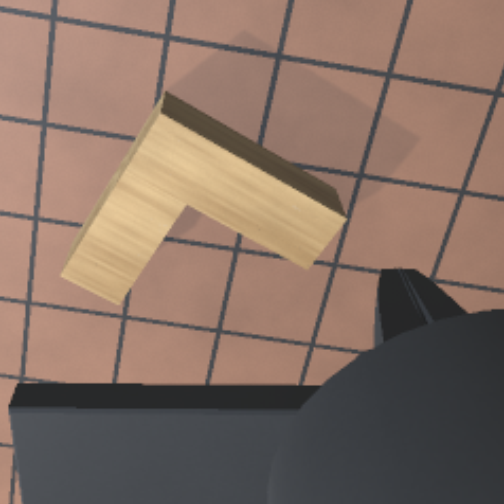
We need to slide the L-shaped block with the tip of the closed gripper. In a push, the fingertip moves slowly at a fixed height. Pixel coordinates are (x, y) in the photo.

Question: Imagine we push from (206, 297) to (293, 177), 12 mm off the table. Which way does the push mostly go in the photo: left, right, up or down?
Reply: up

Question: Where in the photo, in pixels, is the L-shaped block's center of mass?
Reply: (191, 198)

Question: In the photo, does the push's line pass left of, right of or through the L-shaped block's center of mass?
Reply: Right of it

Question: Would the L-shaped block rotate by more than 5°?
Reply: Yes.
